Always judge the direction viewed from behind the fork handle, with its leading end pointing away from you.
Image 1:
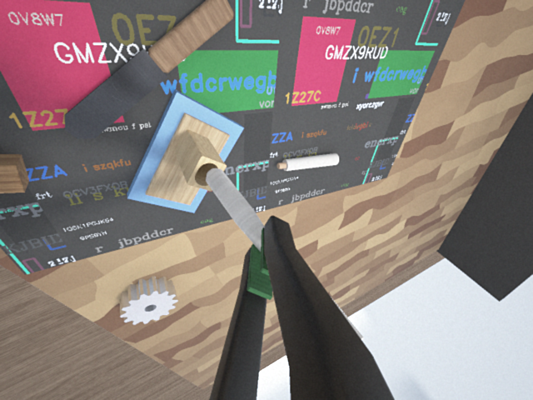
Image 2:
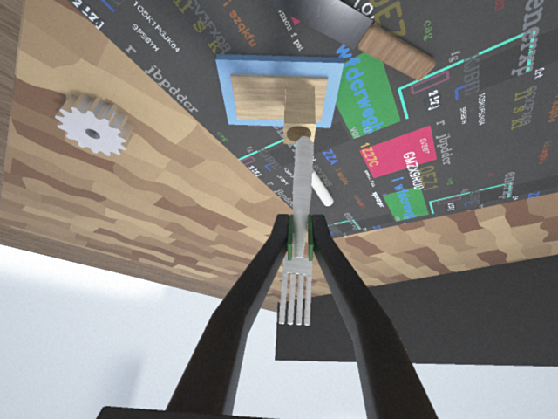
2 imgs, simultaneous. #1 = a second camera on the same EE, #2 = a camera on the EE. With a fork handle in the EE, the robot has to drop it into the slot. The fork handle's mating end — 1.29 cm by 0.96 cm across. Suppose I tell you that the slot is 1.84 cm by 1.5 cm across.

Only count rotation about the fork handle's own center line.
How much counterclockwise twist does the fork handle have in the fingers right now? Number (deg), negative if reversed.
-27
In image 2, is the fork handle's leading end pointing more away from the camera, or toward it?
Away
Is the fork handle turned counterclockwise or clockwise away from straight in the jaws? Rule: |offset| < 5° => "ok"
Clockwise
